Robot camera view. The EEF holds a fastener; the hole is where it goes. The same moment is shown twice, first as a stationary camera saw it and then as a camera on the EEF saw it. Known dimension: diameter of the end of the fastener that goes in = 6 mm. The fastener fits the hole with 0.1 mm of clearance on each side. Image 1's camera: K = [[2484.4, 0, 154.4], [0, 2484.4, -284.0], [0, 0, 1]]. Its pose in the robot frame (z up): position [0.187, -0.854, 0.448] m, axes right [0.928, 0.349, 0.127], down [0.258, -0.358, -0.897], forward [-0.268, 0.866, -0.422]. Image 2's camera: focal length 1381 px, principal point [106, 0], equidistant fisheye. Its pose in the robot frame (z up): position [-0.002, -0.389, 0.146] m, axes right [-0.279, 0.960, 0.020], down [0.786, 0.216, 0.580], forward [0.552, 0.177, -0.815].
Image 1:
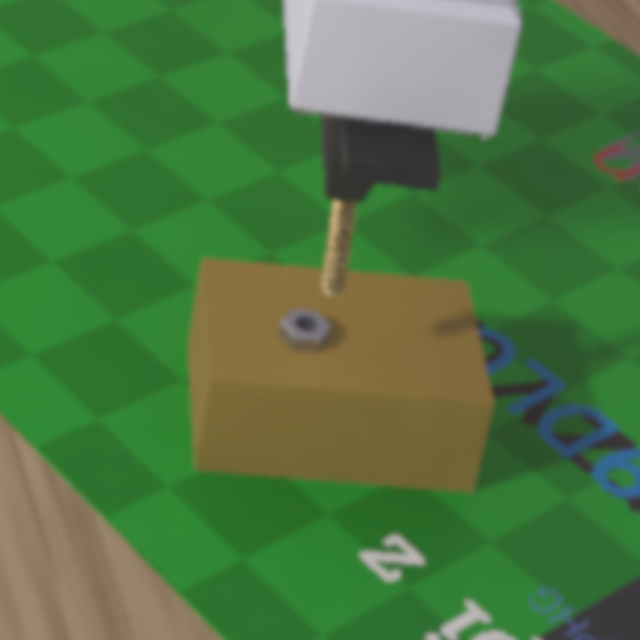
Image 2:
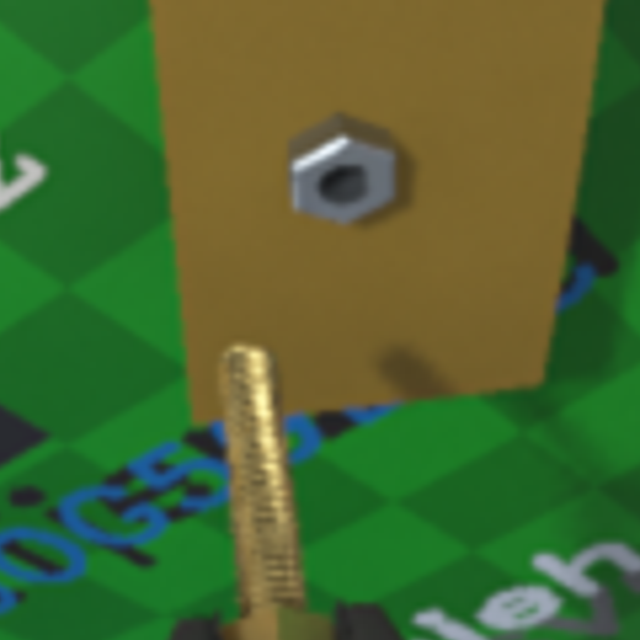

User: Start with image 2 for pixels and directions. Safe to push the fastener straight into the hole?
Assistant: No. Swing the fastener's rear end 3 degrees away from the viewer, pivoting on its tip. Move the fastener 13.3 mm to the right and 1.0 mm toward the viewer. Then slide it straight in.
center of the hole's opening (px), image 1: [306, 323]
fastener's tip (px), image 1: [333, 288]
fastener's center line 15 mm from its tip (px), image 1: [339, 241]
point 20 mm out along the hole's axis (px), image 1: [318, 262]
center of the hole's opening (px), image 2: [345, 184]
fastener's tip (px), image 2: [248, 362]
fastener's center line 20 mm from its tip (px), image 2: [264, 521]
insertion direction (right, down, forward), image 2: [-0.02, -0.58, 0.81]
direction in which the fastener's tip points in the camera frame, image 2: [0.00, -0.54, 0.84]
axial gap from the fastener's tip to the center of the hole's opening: 22.1 mm
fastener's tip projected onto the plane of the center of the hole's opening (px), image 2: [229, 211]
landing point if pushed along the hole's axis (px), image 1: [319, 357]
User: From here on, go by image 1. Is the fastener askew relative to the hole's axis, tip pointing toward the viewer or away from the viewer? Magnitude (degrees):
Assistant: 1 degree away
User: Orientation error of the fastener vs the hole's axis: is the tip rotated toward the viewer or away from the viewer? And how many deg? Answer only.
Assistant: 1 degree away
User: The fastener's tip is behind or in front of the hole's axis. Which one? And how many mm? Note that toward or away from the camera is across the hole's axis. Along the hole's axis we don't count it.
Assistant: 12.3 mm in front
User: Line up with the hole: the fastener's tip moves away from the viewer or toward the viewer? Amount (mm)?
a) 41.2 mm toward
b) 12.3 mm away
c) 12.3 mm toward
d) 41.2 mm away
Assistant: b
